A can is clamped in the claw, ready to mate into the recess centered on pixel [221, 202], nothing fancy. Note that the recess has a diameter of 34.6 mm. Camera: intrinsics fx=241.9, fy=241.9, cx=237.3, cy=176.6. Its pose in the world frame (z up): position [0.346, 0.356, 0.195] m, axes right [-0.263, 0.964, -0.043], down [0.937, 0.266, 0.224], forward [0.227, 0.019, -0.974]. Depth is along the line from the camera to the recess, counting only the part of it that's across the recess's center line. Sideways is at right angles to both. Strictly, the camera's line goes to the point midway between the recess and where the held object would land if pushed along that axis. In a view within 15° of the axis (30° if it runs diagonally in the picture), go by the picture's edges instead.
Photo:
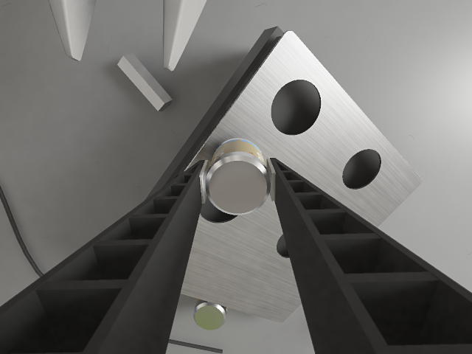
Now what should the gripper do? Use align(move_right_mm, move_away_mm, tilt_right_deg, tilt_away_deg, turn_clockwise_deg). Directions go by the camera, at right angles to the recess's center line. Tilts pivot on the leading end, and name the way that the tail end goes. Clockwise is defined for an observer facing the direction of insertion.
align(-21.2, 26.8, 12, 10, 0)

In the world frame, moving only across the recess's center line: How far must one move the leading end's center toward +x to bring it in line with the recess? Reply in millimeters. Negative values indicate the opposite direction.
33.9

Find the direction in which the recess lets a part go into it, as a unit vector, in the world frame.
[-0.14, -0.34, -0.93]

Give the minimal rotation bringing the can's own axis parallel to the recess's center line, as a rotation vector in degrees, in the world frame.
[-15, 1, 2]
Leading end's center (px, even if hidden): (237, 162)
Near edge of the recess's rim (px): (211, 183)
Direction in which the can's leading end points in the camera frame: [0.00, -0.37, 0.93]
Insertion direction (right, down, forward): [-0.25, -0.43, 0.87]
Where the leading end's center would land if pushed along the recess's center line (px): (234, 157)
